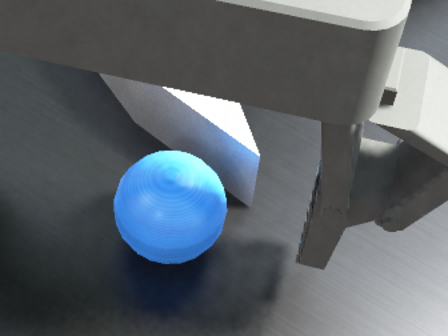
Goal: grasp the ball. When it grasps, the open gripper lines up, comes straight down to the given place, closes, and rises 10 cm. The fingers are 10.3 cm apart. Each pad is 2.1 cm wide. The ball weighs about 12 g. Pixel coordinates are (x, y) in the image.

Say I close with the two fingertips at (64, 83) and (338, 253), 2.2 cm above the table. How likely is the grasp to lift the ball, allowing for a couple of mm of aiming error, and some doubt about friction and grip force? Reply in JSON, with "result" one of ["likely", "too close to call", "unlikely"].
{"result": "too close to call"}
